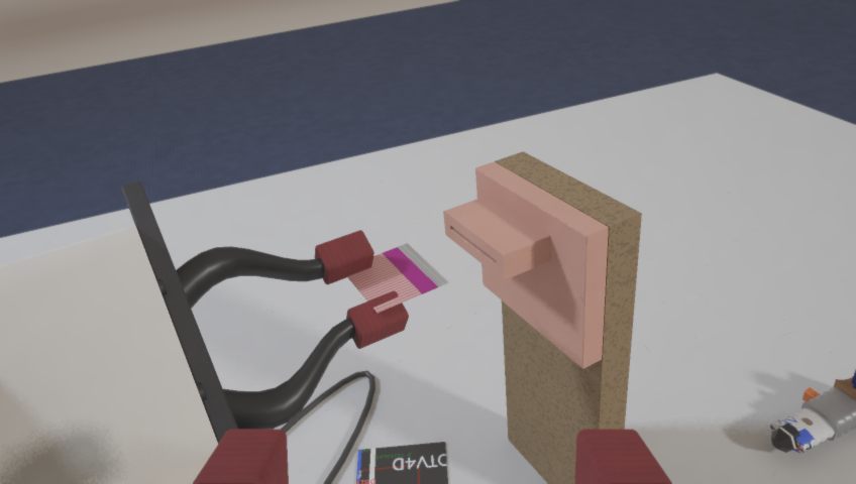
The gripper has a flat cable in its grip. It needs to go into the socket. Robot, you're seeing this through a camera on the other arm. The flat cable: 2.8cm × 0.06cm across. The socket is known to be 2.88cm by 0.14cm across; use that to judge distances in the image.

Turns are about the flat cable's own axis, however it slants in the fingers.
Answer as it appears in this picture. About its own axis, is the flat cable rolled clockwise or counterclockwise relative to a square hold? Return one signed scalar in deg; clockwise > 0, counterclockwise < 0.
-28.6
